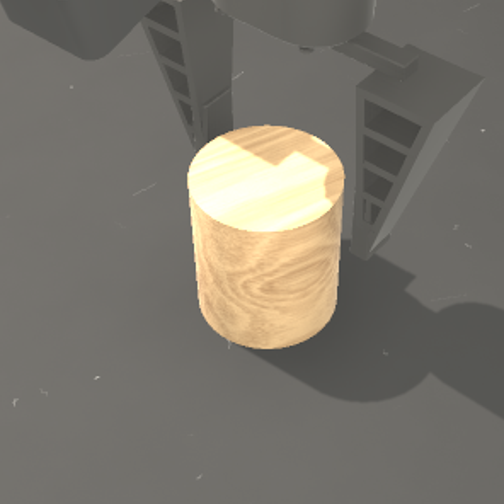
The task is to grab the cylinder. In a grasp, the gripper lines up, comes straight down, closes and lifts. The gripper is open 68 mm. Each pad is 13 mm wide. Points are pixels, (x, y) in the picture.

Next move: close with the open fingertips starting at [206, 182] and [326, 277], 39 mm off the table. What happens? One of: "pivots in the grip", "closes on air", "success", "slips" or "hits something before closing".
success
